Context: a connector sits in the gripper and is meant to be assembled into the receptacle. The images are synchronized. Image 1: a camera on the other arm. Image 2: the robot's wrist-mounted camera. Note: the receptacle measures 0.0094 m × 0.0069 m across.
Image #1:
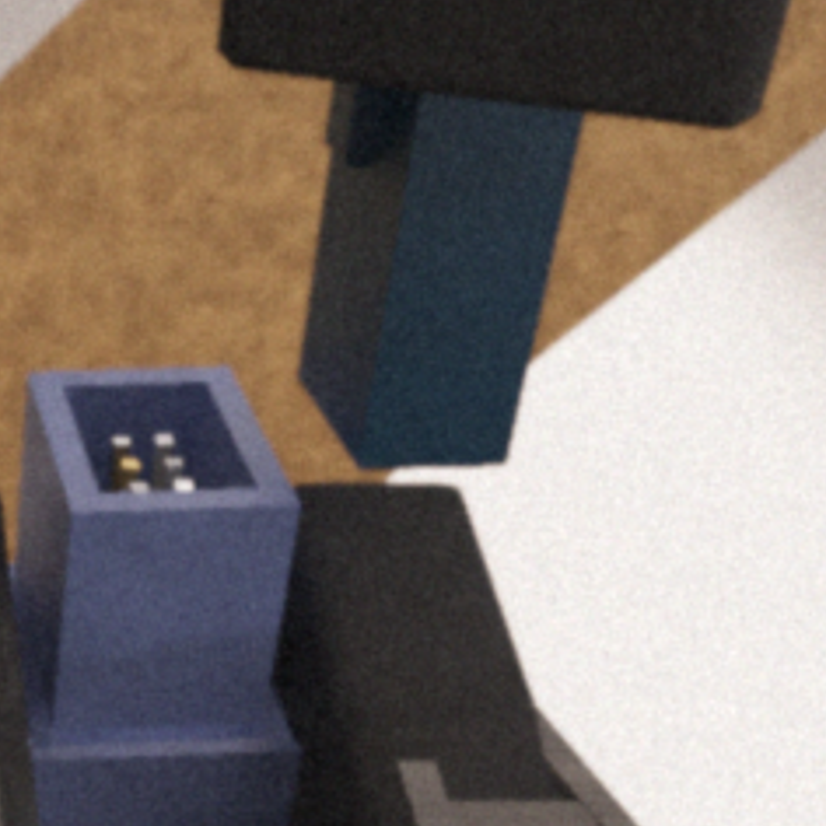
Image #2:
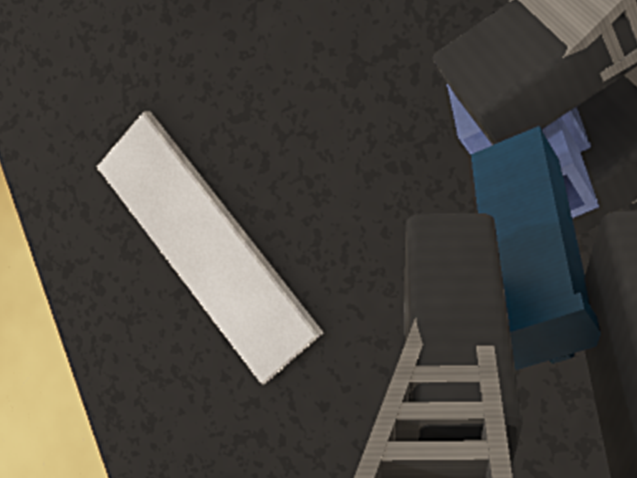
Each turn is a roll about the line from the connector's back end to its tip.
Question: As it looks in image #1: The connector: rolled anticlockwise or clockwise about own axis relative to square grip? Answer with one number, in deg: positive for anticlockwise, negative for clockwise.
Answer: 30
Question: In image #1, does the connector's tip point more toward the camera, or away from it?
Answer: away
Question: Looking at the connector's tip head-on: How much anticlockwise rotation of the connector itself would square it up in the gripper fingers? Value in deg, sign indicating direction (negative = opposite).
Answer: 30
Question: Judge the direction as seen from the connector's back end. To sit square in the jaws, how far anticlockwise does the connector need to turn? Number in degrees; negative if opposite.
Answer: -30
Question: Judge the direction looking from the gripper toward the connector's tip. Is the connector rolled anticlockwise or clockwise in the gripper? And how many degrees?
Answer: anticlockwise, 30 degrees
